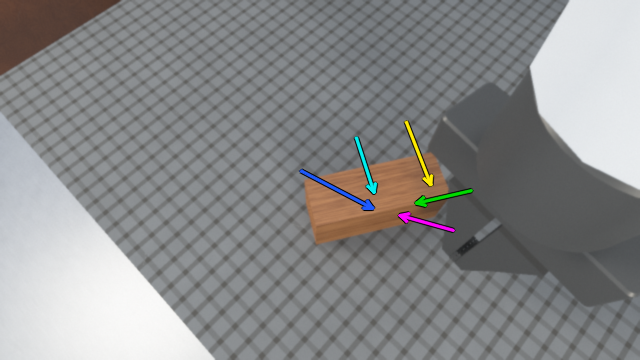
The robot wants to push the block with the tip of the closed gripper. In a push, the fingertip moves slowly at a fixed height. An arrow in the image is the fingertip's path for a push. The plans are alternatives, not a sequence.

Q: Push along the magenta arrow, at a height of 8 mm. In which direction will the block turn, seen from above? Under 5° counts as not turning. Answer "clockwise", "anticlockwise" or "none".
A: anticlockwise

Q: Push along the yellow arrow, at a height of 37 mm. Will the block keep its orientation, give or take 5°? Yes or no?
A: No
